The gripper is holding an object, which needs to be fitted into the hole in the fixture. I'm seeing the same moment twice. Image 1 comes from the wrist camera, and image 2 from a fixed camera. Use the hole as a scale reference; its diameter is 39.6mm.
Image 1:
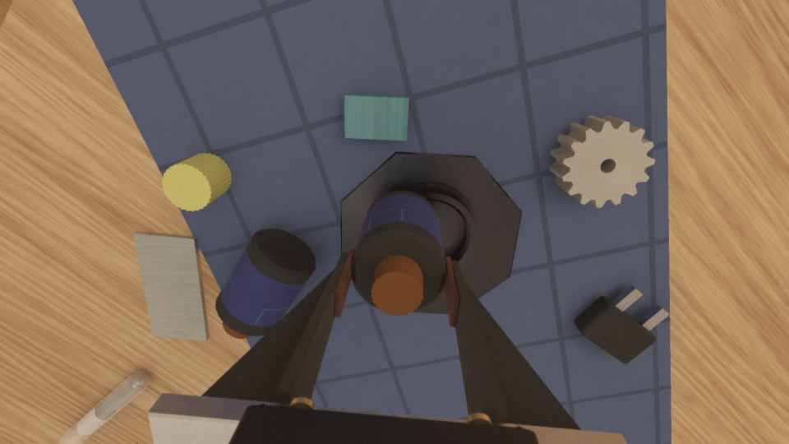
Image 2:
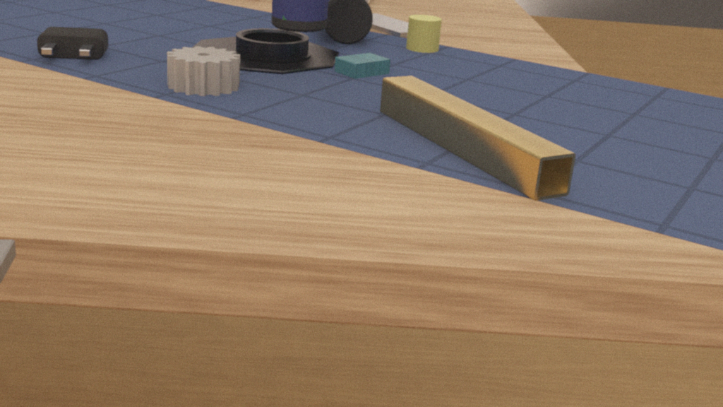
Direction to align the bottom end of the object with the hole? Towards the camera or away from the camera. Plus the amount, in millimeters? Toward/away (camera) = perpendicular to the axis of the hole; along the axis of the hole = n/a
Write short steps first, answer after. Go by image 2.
Image 2: leading end at (299, 27), hole at (272, 35)
Image 1: leading end at (401, 224), hole at (429, 237)
Let g be the gap along the axis, d the offset away from image 2's camera, and s the offset to the right in image 2
s ≈ 17.4 mm
In image 2 it looks 6.6 mm out along the axis: 0.98 g + 0.2 d = 6.6
In image 1 it looks -13.1 mm across the axis (right is positive): -0.72 d - 0.7 s = -13.1
Solving: g = 6.5 mm, d = 1.3 mm
Answer: 1.3 mm towards
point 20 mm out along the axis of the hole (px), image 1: (430, 255)
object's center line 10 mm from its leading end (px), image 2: (299, 12)
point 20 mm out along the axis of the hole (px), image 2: (273, 5)
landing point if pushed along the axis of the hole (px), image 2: (298, 36)
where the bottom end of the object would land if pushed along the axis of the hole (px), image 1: (402, 219)
